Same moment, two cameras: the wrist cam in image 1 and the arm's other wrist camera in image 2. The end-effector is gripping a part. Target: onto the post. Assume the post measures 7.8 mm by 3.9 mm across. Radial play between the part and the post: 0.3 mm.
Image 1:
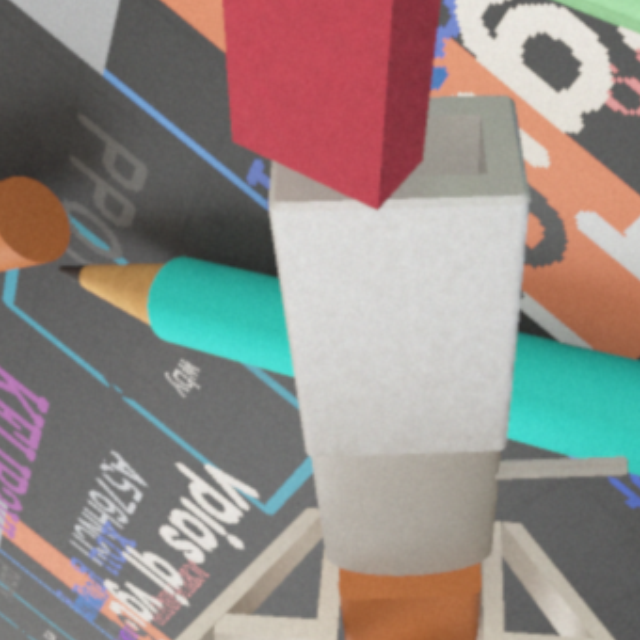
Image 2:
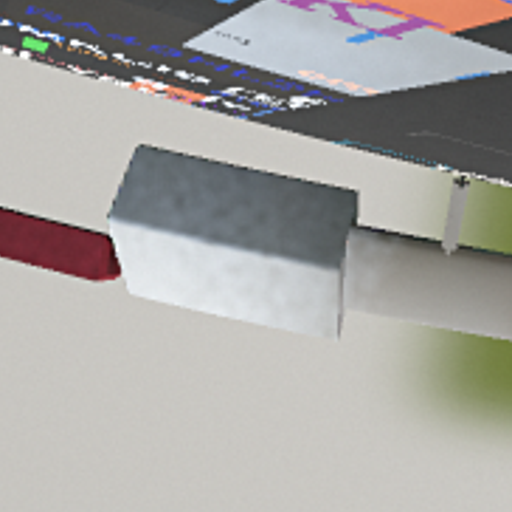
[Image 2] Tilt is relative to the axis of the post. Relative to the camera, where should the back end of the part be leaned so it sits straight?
Away from the camera
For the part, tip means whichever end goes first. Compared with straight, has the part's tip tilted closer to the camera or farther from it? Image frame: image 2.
Farther from the camera.
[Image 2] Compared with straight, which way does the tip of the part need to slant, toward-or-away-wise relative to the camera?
Toward the camera
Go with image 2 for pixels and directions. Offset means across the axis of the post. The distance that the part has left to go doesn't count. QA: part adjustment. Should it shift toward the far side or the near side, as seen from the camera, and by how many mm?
Far side, 2 mm
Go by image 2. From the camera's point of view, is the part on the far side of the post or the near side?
The near side
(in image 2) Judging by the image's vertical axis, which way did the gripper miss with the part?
Up
